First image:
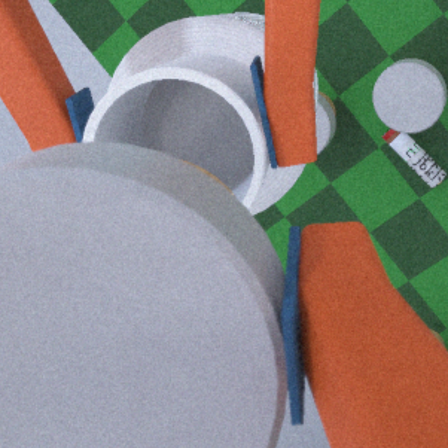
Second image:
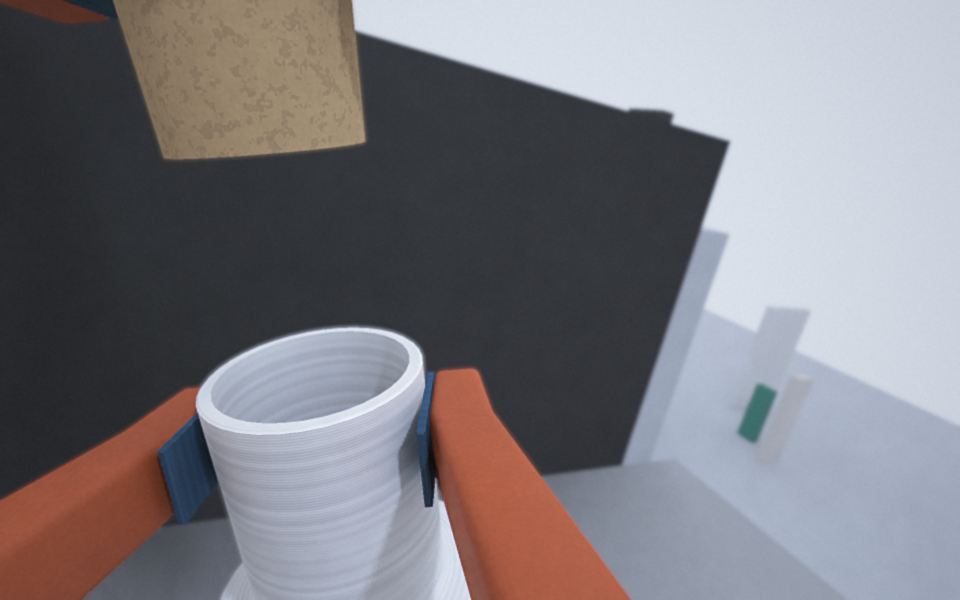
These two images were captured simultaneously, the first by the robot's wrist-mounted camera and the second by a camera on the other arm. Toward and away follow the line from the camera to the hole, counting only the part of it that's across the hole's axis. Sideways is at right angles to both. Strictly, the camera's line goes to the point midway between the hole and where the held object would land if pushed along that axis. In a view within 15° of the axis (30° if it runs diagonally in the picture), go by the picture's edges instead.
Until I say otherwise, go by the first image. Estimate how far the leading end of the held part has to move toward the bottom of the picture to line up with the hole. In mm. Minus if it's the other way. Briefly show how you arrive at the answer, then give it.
Leading end at [157, 250], hole at [173, 159]
Gap along the axis ≈ 36.8 mm
Pushed straight in, it lands at [196, 194]
Its miss has a component of 35.3 px toward the bottom of the picture
Scale that way ≈ 4.75 px/mm
Offset = 35.3 / 4.75 = 7.4 mm
Answer: -7.4
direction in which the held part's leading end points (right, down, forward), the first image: [-0.02, -0.18, 0.98]
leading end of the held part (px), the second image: [270, 148]
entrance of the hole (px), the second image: [314, 369]
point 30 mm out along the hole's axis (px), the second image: [280, 196]
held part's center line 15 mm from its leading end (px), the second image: [250, 47]
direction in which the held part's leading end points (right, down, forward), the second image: [0.06, 0.93, 0.36]
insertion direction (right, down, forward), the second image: [0.06, 0.93, 0.36]
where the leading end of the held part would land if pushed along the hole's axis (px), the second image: [310, 350]
